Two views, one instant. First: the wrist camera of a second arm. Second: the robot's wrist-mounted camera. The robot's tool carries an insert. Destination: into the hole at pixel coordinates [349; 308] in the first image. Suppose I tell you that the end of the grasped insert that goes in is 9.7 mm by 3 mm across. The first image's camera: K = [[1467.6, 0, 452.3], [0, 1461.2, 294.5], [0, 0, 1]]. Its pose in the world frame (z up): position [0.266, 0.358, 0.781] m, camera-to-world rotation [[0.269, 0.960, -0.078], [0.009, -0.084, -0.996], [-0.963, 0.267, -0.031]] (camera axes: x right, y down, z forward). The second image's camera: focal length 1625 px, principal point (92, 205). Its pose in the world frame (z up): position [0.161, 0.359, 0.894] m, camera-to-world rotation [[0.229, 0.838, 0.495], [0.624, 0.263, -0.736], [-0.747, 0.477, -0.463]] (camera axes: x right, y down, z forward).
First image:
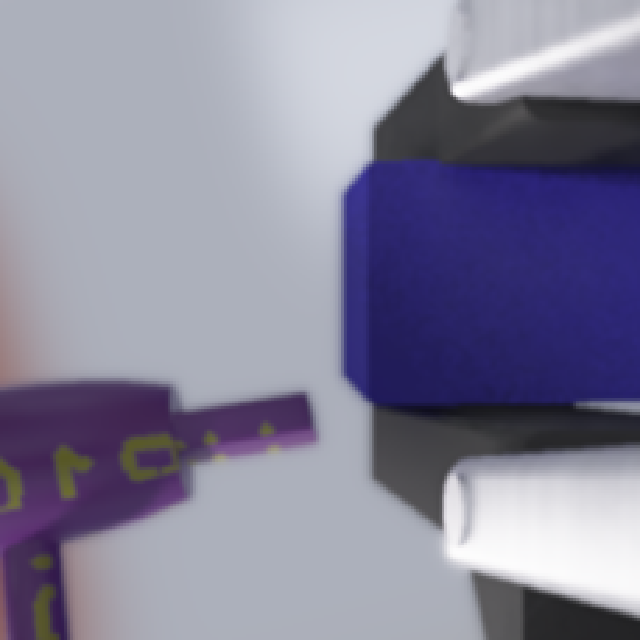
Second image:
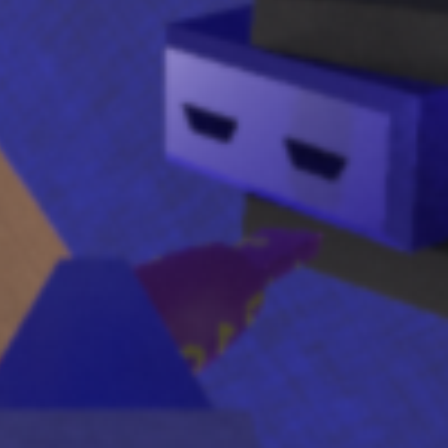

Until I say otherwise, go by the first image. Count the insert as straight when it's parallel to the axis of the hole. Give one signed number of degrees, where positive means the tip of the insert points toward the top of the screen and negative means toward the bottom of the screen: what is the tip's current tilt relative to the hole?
9
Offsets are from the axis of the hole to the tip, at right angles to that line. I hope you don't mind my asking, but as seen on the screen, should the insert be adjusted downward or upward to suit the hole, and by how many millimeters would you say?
Upward, 9.3 mm
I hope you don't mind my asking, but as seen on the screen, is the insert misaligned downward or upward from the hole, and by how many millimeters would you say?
Downward, 9.3 mm
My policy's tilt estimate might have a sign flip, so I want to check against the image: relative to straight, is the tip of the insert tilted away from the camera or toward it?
The tip is tilted away from the camera.
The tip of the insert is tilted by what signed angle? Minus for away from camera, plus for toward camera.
-3°
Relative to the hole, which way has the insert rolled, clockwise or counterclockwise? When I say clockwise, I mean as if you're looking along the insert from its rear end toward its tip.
Counterclockwise
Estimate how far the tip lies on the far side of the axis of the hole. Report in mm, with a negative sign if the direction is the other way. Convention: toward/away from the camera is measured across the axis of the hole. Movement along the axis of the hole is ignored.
-0.4
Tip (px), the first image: (314, 420)
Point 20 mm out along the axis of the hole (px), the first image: (109, 310)
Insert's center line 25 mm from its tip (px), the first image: (11, 469)
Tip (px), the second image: (295, 241)
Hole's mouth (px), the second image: (314, 160)
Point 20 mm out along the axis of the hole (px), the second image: (184, 202)
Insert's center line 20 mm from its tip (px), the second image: (173, 315)
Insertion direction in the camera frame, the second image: [0.78, -0.24, 0.58]
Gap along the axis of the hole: 2.9 mm
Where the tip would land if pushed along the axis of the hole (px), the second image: (312, 235)
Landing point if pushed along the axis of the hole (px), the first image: (349, 419)
